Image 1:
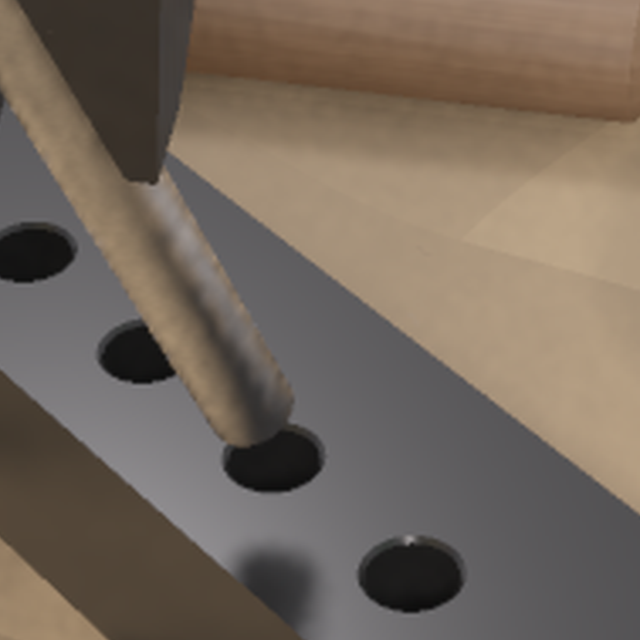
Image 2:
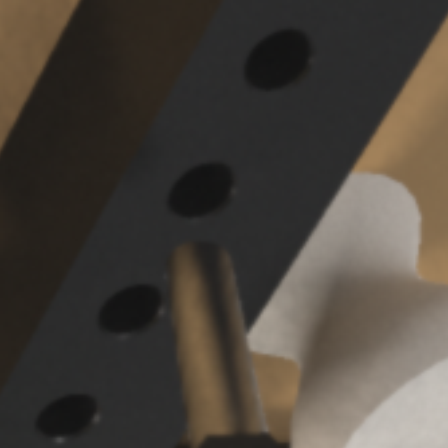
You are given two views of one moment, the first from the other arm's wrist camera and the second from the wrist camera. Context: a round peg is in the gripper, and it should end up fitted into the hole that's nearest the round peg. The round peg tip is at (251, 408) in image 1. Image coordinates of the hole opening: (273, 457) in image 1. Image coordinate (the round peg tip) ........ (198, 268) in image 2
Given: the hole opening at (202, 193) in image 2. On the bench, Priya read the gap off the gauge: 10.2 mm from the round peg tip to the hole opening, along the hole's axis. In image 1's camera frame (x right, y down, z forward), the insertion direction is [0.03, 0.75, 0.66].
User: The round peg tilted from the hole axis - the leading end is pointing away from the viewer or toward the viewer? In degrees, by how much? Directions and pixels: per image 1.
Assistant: 13° away

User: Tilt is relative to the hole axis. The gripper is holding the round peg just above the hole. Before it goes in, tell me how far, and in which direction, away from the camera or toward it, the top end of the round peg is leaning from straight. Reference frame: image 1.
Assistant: 13 degrees, toward the camera

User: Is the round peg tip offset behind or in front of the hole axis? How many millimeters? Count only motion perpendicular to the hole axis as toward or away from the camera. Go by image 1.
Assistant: 4.9 mm in front

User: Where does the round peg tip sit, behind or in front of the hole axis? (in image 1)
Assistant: in front

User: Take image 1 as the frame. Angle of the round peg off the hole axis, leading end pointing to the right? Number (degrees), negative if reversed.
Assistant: 16

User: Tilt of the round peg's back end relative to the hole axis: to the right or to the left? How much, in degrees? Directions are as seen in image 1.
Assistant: 16° left
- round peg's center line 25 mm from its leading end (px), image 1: (144, 229)
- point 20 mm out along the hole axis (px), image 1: (260, 275)
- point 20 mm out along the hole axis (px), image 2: (282, 309)
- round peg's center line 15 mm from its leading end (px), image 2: (213, 355)
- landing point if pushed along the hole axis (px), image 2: (161, 209)
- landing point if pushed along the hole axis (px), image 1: (258, 499)

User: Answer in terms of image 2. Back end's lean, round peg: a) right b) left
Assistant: b

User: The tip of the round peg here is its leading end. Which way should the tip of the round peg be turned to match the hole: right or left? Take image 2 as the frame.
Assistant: Left
